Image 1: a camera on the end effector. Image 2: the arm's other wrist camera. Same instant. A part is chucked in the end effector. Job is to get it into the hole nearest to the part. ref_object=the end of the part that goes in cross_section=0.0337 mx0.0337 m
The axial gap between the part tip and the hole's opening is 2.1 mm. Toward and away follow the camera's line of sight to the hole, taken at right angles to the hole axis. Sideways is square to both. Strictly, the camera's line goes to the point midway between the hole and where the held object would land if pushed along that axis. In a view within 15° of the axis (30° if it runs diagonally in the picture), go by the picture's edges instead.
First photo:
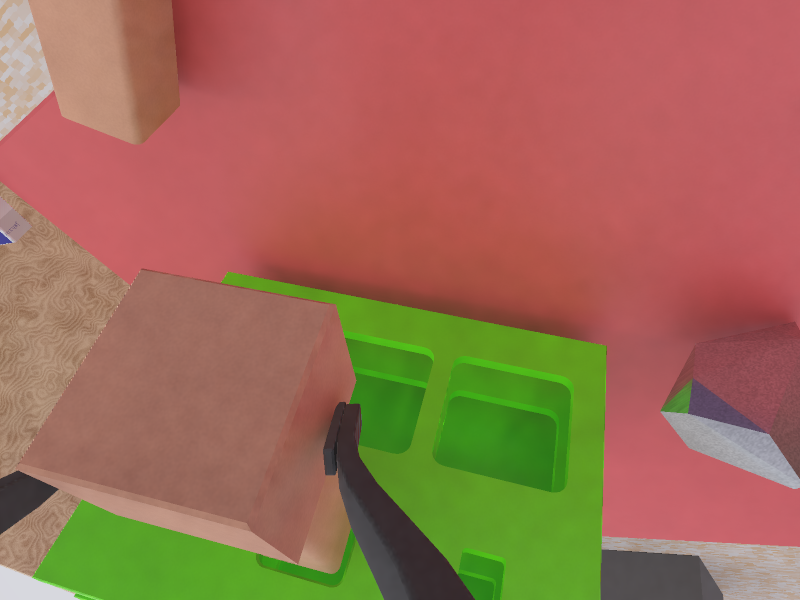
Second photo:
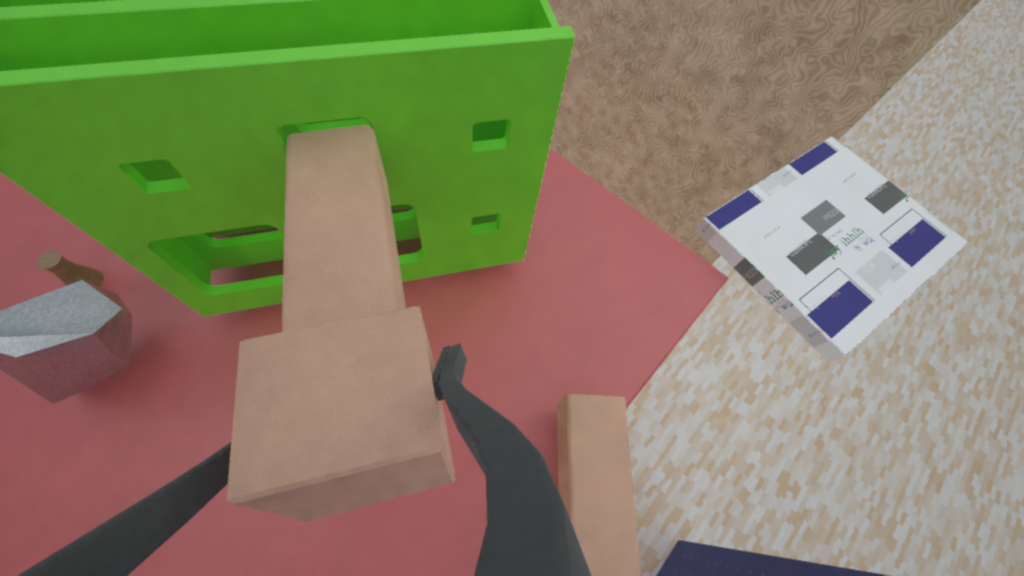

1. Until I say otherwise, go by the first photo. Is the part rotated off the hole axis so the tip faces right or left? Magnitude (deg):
right, 5°

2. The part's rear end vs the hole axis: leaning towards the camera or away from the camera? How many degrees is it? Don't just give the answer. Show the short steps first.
If it were straight, the part would be seen about 20° from end-on
It's seen about 16° from end-on
Its rear end leans 20 - 16 = 4° towards the camera, so its tip points away from the camera
=> towards, 4°

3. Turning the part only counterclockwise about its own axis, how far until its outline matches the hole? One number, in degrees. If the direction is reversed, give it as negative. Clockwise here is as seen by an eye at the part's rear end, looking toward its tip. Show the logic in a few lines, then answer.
Across its tip, its midline runs from (296, 564) to (323, 478)
Matched to the hole, that would run from (295, 564) to (324, 478)
So it's rolled about 1° counterclockwise
=> -1

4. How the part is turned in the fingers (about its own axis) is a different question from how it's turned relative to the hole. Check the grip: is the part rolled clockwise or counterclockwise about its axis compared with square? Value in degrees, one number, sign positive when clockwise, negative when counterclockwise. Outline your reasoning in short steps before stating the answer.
Across its tip, its midline runs from (296, 564) to (323, 478)
Square in the fingers, that would run from (308, 565) to (312, 477)
So it's rolled about 16° clockwise
=> 16

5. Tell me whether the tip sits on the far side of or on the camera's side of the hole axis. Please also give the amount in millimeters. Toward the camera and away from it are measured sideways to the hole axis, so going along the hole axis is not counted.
far side, 3.1 mm
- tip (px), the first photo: (310, 519)
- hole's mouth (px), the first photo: (312, 529)
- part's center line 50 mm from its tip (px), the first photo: (282, 487)
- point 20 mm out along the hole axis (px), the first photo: (305, 512)
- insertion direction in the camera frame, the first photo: [0.01, 0.64, 0.77]
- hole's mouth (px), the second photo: (334, 155)
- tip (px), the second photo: (340, 162)
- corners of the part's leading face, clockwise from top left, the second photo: (284, 135), (371, 124), (388, 186), (313, 197)
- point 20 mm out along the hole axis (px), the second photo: (338, 191)
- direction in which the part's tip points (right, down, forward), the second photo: [-0.25, -0.82, 0.52]
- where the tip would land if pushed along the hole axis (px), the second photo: (340, 159)
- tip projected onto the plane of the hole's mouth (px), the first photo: (311, 521)

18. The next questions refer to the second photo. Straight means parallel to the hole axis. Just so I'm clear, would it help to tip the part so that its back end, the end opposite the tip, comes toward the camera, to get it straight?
No

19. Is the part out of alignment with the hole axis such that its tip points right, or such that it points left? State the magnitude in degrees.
right, 1°

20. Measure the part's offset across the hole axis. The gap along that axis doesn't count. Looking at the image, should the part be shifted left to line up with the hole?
Yes

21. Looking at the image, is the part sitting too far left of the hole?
No
